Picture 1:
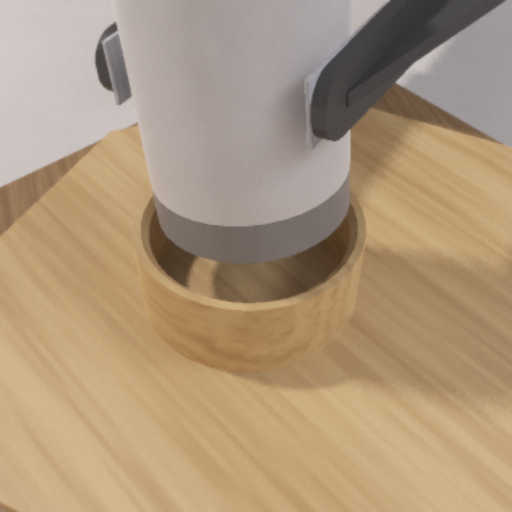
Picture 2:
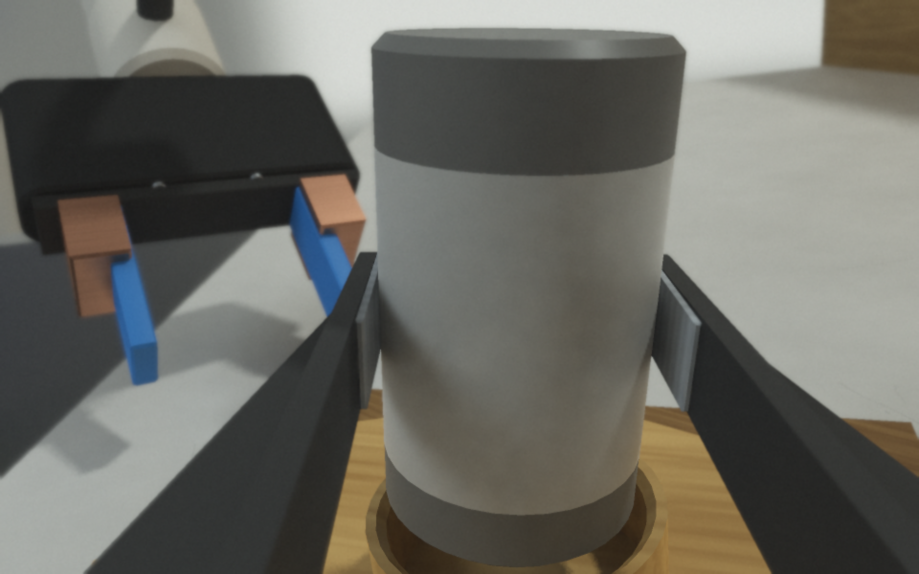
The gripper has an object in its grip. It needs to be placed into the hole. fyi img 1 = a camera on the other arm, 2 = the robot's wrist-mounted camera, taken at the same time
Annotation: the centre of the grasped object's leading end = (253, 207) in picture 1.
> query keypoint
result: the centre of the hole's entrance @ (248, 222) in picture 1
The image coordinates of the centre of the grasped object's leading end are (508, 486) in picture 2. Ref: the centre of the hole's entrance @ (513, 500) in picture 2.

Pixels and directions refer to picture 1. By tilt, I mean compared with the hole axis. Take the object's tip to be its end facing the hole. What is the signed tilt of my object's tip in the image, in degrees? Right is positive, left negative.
5°
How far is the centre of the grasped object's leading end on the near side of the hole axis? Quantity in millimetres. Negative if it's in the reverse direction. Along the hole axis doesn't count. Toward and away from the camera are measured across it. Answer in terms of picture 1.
-0.7
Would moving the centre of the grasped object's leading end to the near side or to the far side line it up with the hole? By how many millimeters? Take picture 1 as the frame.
Near side, 0.7 mm
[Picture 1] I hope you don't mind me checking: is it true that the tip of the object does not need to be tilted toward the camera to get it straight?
Yes
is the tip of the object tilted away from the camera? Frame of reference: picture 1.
no
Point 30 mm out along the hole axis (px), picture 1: (248, 116)
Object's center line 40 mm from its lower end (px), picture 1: (236, 45)
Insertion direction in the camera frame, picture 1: [0.02, 0.64, 0.77]
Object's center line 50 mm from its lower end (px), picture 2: (518, 228)
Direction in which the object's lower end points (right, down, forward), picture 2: [-0.01, 0.93, 0.37]
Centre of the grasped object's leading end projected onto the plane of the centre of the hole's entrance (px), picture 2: (510, 504)
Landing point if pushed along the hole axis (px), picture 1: (253, 220)
